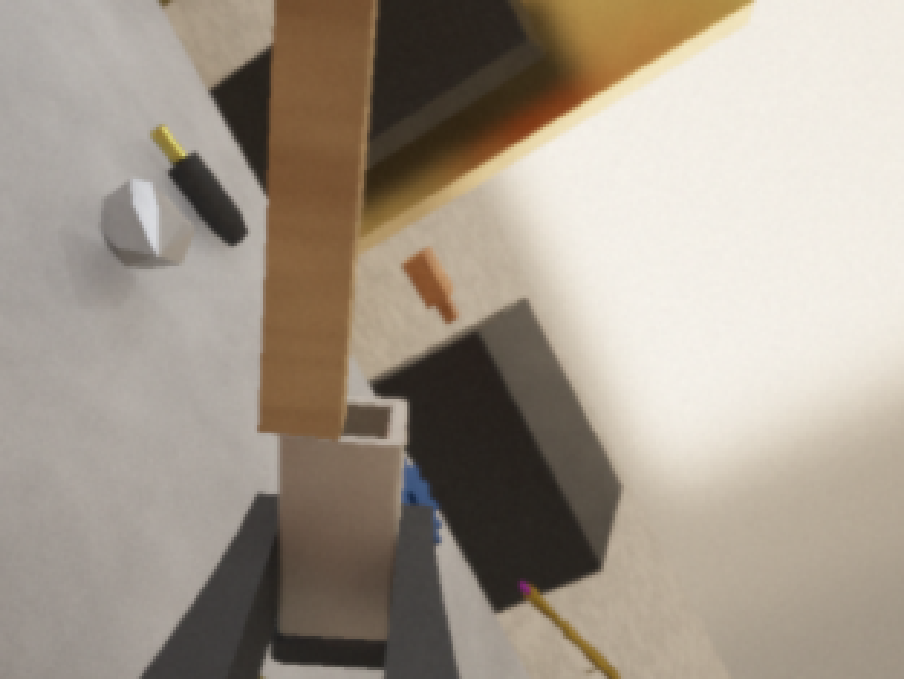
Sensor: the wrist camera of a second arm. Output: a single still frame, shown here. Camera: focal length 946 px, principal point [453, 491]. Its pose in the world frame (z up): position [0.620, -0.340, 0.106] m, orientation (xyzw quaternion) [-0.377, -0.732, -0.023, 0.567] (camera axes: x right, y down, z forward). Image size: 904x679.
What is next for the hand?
Tilt the held peg's tail end 2° to the left and 4° nearer to the camera, pivoting on its tip. Move the held peg 6.6 mm to the right and 5.0 mm further from the camera. Then slide it straight in.
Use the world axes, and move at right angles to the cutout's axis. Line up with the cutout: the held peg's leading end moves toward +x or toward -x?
-x
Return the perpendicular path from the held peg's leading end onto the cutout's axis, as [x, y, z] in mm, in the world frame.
[-5.9, 4.0, 4.0]
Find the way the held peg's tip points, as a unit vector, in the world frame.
[0.23, 0.77, -0.59]
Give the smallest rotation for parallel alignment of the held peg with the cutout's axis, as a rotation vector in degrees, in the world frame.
[2, 2, 4]
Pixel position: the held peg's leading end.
[303, 423]
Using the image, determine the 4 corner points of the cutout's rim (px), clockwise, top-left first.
[309, 398], [391, 404], [386, 437], [297, 431]
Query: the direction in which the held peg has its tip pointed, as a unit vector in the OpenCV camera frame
[-0.12, 0.92, 0.38]
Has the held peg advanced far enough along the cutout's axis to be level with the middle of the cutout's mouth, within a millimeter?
Yes
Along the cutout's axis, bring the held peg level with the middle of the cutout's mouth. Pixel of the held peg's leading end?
[303, 428]
